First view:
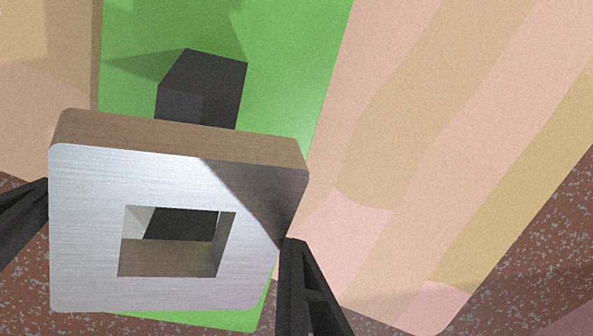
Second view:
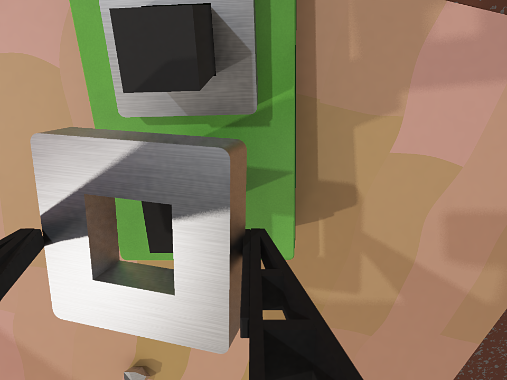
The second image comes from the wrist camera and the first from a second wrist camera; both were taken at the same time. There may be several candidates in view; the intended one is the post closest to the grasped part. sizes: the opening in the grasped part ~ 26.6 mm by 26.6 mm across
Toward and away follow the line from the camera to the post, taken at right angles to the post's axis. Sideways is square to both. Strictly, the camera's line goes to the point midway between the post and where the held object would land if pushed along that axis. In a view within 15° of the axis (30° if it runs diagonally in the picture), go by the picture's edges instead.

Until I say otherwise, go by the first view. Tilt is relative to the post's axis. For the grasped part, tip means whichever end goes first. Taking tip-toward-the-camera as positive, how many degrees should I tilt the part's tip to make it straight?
-6 degrees

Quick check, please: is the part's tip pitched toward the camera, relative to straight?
Yes

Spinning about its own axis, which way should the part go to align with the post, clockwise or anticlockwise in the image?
It should go anticlockwise.

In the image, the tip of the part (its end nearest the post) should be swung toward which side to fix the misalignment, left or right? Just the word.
right

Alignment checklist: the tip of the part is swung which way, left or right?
left

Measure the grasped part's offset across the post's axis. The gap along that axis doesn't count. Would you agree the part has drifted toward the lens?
No

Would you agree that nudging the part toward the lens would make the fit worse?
No
